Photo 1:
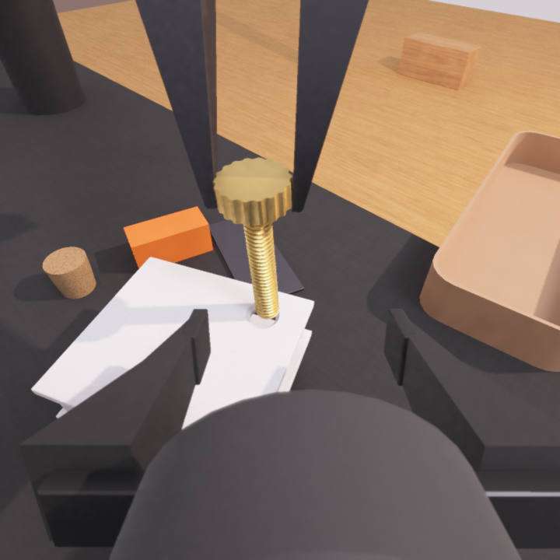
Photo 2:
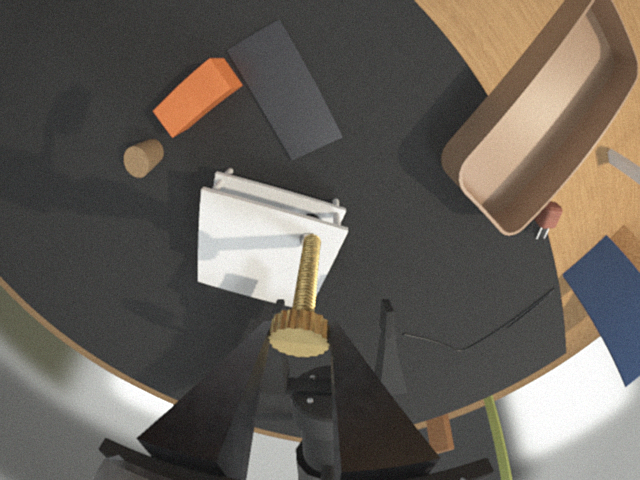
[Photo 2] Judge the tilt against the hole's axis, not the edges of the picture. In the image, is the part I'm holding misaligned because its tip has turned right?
Yes

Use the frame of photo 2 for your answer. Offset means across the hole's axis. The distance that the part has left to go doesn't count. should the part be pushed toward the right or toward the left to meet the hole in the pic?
toward the left

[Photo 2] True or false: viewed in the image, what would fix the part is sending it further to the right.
False

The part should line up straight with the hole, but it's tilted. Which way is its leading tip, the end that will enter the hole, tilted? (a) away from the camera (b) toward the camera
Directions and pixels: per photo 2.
b

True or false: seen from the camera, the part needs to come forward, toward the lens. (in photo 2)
False
